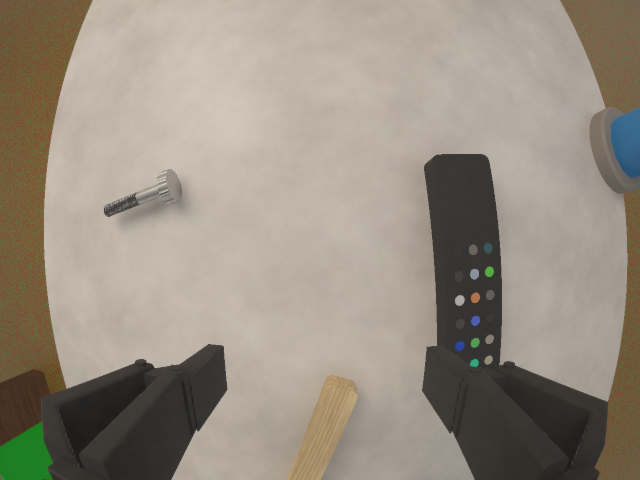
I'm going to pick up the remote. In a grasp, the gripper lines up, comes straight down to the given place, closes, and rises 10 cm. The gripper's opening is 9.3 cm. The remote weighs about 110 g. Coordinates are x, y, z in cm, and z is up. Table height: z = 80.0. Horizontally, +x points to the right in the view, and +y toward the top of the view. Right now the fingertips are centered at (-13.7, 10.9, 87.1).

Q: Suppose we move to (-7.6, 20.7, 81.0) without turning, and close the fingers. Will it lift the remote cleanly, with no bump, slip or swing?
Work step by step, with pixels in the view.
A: Open fingertips: (349, 181) and (479, 186)
Their height above the table: 1.0 cm
Way in: a finger hits the remote at (486, 201).
Answer: No

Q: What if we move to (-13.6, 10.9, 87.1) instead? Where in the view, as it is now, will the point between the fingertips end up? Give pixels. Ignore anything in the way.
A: (328, 373)

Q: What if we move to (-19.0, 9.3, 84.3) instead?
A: (233, 373)
